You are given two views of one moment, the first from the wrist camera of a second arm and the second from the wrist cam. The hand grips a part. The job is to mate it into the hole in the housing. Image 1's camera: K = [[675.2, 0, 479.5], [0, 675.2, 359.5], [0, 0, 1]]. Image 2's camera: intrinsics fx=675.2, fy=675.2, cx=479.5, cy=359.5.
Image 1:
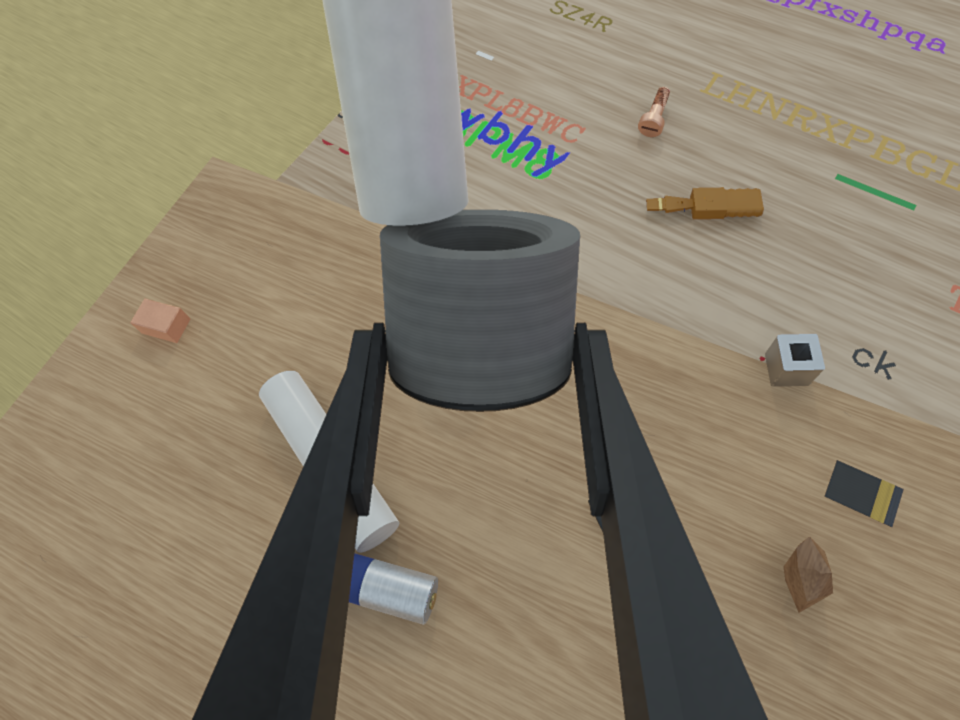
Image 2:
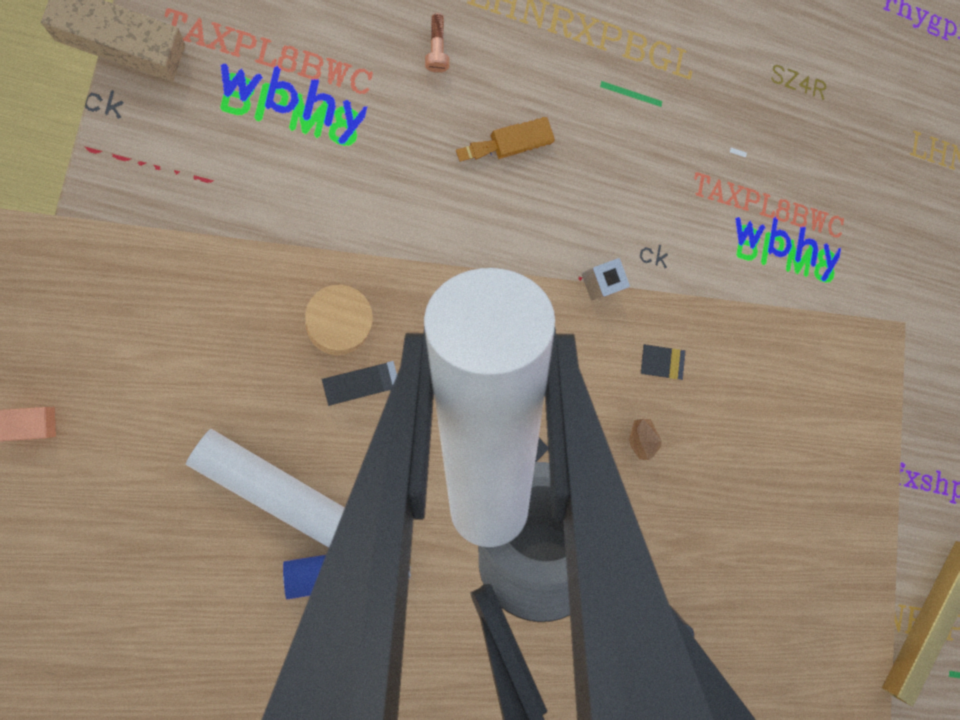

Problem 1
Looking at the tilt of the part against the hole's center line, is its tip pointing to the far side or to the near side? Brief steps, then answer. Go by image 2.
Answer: Tip at (489, 508)
50 mm back along its center line: (489, 435)
If it were straight, that would be at (489, 408)
The difference has a component of 25.6 px to the near side
At about 3.42 px/mm, that's 25.6 / 3.42 = 7.5 mm
Its tail end leans asin(7.5 / 50) = 9° that way, so its tip points to the far side
Answer: far side
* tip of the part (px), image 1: (414, 204)
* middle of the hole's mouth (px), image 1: (479, 231)
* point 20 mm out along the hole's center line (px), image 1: (479, 126)
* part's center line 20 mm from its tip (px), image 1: (401, 106)
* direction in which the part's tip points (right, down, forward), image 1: [0.07, 0.84, 0.54]
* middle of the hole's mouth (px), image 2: (544, 519)
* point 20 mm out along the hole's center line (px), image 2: (548, 484)
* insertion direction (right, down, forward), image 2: [0.01, 0.65, 0.76]
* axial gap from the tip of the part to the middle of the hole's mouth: 3.3 mm
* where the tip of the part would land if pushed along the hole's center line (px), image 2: (489, 514)
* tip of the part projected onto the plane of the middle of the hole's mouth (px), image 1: (414, 220)
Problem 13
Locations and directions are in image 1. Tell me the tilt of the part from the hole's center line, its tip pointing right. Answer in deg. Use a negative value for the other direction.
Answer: 5
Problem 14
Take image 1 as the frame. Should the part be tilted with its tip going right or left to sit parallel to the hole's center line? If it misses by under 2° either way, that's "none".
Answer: left
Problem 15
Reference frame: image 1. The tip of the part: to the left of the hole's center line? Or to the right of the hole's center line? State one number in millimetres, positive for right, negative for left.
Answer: -13.4
